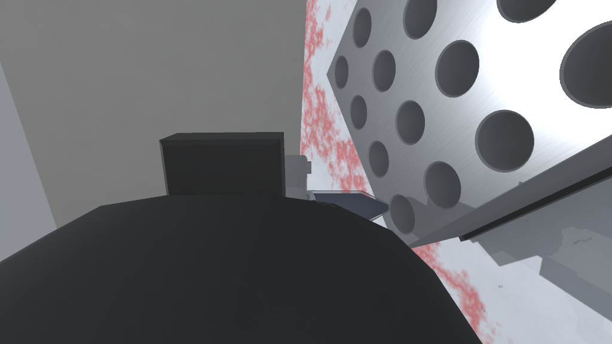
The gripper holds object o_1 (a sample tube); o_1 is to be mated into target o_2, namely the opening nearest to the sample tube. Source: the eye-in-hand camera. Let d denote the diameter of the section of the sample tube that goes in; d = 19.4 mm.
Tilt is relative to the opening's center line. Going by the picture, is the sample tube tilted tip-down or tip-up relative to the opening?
tip-down
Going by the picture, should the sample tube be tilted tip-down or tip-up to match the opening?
tip-up
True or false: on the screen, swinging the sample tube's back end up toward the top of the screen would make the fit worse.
True
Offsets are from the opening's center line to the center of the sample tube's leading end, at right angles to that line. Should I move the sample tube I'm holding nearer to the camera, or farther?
I should move it farther.
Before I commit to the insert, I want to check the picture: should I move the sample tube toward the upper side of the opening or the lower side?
Move it toward the lower side in the picture.
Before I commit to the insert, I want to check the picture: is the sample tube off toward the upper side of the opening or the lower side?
It's off toward the upper side in the picture.
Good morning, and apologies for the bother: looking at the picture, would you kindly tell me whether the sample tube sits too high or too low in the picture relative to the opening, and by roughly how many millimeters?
Too high, by 5.2 mm
